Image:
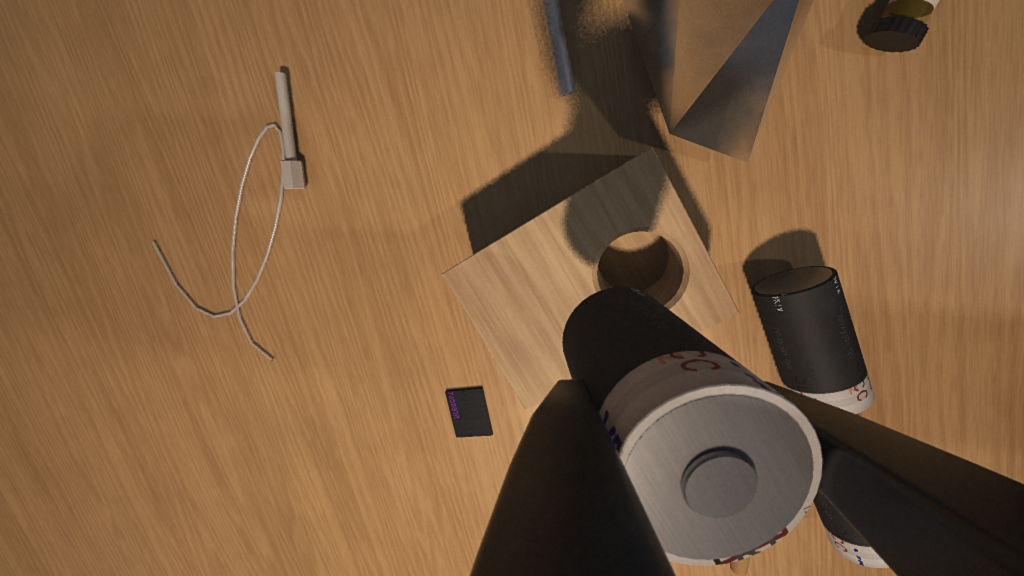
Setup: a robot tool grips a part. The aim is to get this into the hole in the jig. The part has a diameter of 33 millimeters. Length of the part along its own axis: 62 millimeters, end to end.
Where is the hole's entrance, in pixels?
(639, 274)
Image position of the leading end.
(616, 339)
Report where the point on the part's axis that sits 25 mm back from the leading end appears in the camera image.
(643, 377)
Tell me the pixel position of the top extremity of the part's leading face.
(620, 286)
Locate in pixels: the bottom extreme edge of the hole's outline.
(636, 314)
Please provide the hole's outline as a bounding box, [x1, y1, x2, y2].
[597, 232, 684, 314]
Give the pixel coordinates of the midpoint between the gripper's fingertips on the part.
(660, 388)
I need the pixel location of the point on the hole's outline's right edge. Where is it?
(684, 275)
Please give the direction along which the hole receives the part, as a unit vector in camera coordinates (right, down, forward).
[0.19, -0.24, 0.95]
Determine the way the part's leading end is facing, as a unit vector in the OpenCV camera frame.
[-0.02, -0.24, 0.97]
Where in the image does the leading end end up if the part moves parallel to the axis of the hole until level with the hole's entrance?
(611, 298)
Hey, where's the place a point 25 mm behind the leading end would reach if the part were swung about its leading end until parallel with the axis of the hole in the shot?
(621, 377)
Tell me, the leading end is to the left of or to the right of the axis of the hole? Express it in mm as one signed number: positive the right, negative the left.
-10.4
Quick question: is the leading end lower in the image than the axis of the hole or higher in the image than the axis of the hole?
Lower
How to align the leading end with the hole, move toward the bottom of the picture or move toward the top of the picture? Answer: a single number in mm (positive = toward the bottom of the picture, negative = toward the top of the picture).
-10.8
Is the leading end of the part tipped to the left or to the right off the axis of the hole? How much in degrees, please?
Left, 12 deg
